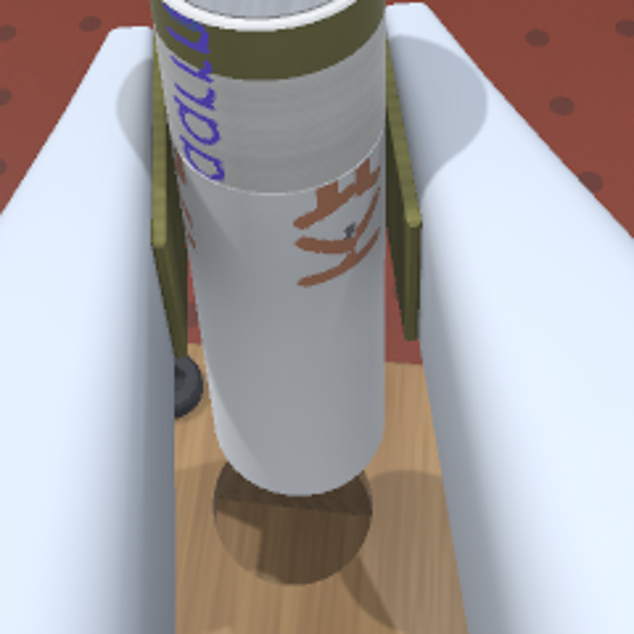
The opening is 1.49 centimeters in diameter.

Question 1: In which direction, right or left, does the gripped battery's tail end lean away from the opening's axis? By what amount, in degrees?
right, 1°

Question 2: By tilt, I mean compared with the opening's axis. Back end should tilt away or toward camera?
toward

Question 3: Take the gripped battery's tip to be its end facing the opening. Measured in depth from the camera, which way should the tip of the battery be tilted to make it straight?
Away from the camera

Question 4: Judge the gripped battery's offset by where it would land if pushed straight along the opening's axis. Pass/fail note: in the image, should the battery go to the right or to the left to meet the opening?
To the left
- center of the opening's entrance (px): (292, 502)
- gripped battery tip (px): (299, 417)
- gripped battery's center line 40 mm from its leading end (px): (273, 70)
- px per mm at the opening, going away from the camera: 10.6

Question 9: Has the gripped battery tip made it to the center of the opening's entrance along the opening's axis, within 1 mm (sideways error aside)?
no
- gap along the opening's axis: 16 mm
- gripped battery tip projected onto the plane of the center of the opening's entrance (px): (306, 502)
